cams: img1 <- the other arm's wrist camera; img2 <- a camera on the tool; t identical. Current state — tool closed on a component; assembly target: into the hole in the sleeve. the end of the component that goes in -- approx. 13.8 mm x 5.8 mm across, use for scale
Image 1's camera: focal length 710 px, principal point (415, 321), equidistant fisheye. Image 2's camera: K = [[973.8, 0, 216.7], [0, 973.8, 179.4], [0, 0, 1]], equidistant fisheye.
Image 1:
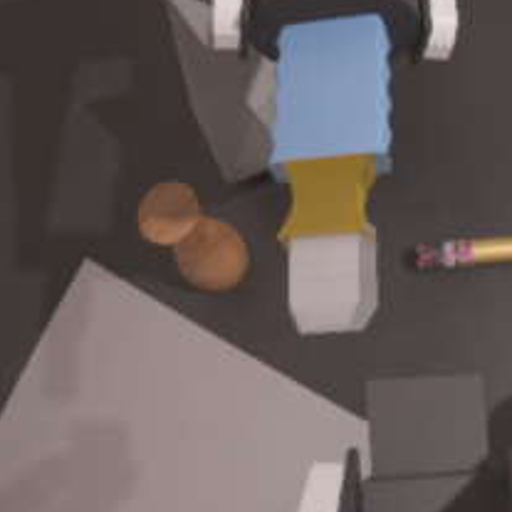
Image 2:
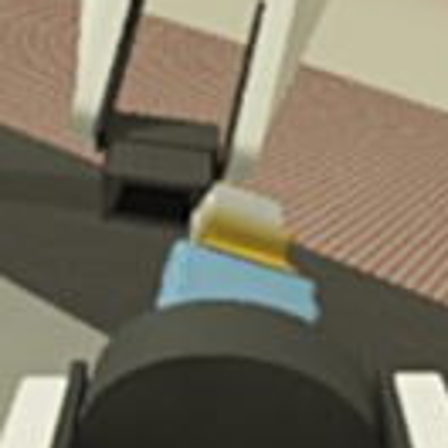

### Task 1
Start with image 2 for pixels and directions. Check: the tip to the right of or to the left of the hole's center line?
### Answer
Right
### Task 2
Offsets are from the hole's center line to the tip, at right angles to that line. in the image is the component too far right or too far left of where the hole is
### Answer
too far right
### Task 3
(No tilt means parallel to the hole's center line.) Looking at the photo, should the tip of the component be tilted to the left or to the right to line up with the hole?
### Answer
To the left.
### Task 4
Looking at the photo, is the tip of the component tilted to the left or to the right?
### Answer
To the right.
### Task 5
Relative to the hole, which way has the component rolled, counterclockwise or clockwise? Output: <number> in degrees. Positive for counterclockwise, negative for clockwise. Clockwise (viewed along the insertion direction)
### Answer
-10
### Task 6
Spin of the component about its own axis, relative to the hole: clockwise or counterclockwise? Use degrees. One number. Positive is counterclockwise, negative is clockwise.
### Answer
-10
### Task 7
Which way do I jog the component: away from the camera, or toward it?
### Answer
away
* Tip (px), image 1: (328, 328)
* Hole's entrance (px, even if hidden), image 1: (421, 379)
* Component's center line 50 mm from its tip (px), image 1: (332, 51)
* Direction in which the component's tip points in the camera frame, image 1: [0.03, 0.97, -0.26]
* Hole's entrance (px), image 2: (154, 202)
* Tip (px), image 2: (243, 203)
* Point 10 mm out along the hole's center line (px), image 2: (150, 228)
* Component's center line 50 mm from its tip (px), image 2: (234, 386)
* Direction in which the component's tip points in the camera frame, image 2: [0.04, -0.38, 0.92]
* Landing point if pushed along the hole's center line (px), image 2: (242, 184)
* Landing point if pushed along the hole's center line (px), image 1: (330, 378)
